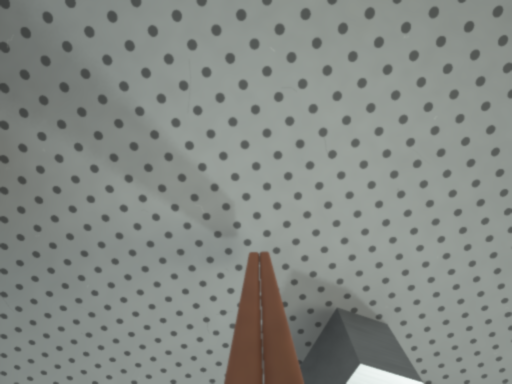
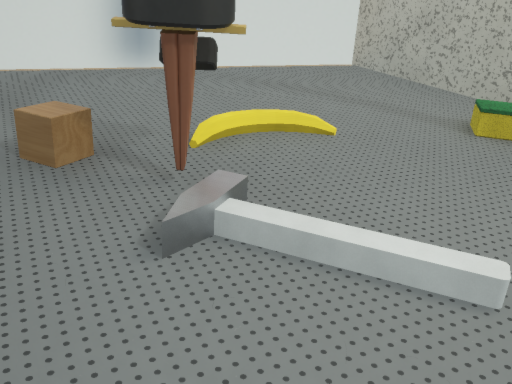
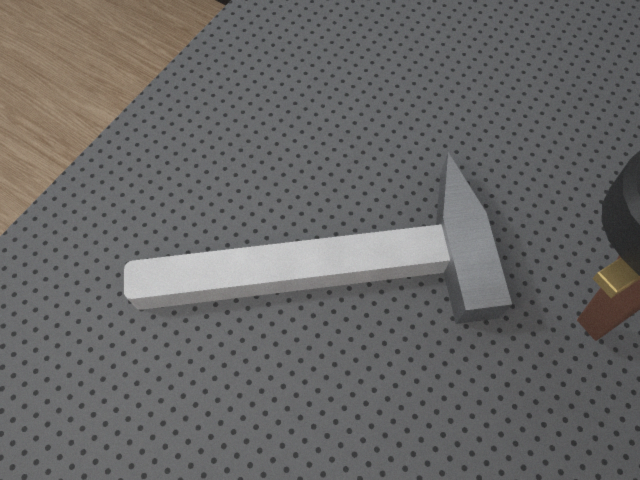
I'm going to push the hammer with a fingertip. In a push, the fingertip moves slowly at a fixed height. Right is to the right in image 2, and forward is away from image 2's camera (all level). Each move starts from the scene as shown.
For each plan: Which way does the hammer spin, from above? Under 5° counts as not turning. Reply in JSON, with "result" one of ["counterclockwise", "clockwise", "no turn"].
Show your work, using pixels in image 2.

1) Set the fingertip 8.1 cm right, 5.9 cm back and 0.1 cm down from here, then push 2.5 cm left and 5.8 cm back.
Center of mass: (222, 210)
Path: (275, 201) to (241, 234)
Looking along the push, its line passes 2.8 cm left of the center of mass.
Pushing on the left turns it clockwise.
Answer: {"result": "clockwise"}

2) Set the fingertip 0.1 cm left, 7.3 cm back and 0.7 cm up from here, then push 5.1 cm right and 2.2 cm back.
Center of mass: (222, 210)
Path: (165, 192) to (234, 209)
Looking along the push, its line passes 1.0 cm right of the center of mass.
Pushing on the right turns it counterclockwise.
Answer: {"result": "counterclockwise"}
